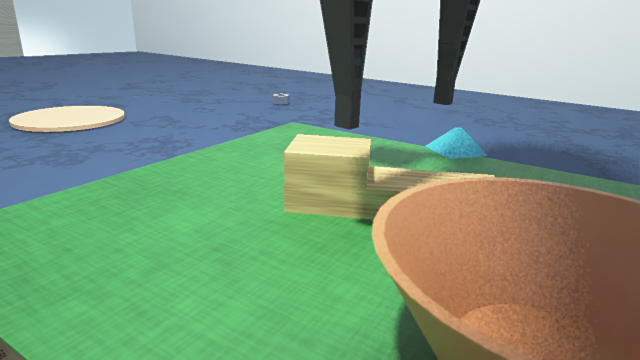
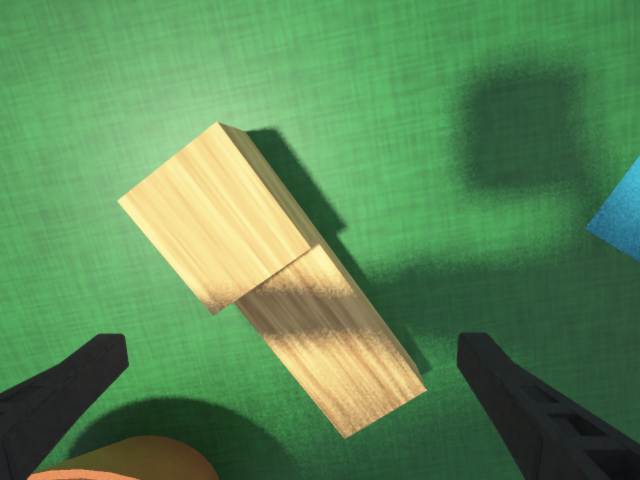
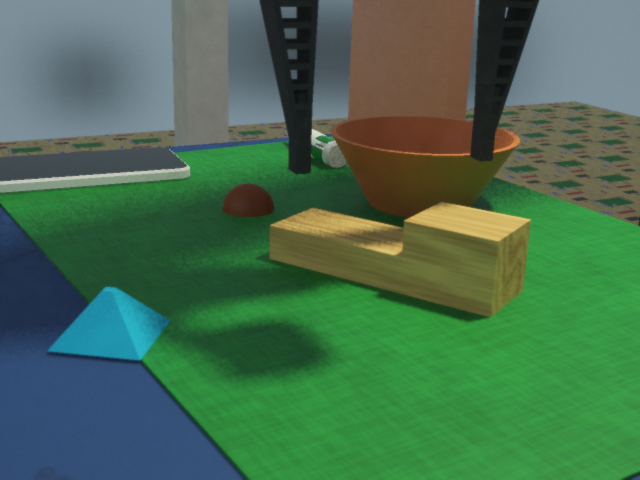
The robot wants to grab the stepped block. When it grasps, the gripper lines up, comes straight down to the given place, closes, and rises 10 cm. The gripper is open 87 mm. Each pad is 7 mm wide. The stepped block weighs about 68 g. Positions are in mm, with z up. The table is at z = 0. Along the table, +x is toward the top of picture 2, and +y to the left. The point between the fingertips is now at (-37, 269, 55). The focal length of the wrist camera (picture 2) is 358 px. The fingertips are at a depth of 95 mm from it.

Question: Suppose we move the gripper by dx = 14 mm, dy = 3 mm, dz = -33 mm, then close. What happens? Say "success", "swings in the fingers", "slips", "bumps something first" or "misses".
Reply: slips
